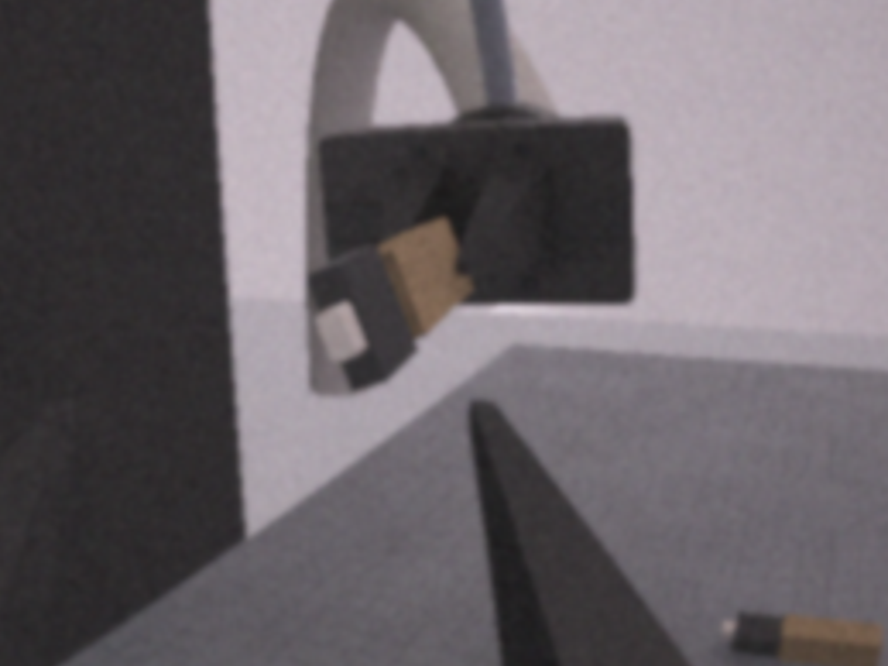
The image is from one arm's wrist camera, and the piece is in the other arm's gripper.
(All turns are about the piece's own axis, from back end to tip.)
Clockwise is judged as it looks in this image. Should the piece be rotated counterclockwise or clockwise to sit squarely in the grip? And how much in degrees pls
Clockwise, 19°
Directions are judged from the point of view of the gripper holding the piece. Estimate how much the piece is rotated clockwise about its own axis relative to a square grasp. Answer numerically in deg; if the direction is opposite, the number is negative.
19
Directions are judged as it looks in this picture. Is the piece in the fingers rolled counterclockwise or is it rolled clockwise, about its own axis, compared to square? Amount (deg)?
Counterclockwise, 19°
